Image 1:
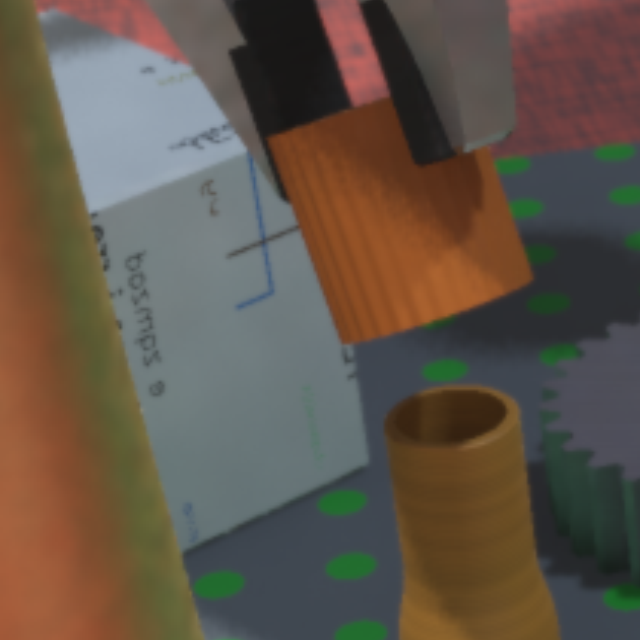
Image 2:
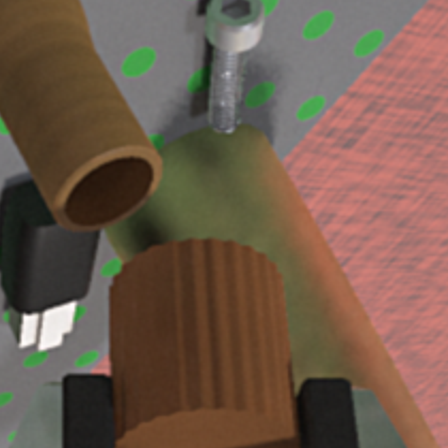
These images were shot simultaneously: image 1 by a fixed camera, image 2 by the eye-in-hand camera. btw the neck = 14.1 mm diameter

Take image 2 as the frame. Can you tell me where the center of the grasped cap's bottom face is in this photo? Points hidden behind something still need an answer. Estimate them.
(195, 293)
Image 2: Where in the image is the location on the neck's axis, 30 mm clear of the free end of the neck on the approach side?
(229, 401)
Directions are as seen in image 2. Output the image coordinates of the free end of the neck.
(109, 192)
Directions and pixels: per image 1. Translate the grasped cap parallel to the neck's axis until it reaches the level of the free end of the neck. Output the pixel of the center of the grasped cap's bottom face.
(454, 440)
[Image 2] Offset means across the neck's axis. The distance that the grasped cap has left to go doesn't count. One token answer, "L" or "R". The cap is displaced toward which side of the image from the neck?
R
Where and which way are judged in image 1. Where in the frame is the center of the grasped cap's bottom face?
(437, 310)
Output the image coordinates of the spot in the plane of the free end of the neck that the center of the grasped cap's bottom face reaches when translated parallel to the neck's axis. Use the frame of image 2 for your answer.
(140, 197)
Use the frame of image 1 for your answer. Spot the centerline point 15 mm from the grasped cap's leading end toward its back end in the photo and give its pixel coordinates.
(386, 165)
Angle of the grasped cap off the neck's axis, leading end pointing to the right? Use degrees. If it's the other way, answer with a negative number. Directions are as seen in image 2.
21.6
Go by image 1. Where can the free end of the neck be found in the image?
(451, 415)
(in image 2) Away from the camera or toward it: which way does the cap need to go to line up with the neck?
toward
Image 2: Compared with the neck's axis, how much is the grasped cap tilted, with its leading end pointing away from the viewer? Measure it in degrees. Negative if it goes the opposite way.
12.2
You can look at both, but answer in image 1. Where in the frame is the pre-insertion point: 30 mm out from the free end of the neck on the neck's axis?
(415, 146)
